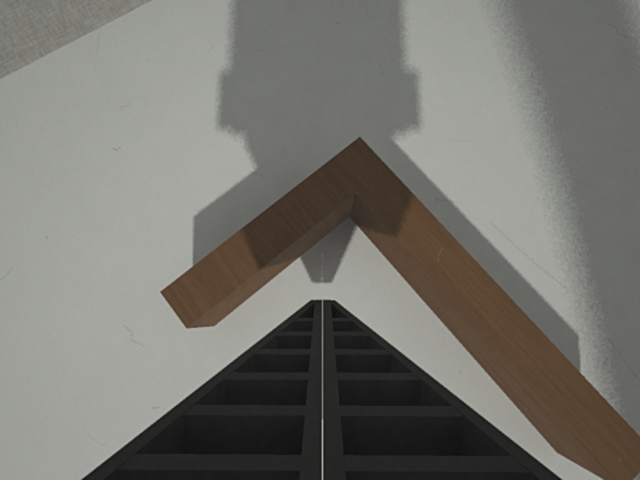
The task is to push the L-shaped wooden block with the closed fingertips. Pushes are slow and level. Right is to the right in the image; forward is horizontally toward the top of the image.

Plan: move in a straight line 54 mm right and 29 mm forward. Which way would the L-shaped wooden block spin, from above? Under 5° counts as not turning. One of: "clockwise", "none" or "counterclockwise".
none

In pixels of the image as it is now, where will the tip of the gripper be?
(458, 246)

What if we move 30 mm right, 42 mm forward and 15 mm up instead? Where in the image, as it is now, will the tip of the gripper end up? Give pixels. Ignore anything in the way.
(403, 204)

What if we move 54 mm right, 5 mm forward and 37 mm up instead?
(513, 305)

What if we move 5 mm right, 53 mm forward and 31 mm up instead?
(338, 154)

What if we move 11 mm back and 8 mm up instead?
(322, 353)

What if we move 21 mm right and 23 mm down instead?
(369, 320)

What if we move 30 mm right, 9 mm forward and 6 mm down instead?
(397, 297)

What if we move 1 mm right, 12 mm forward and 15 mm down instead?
(324, 291)
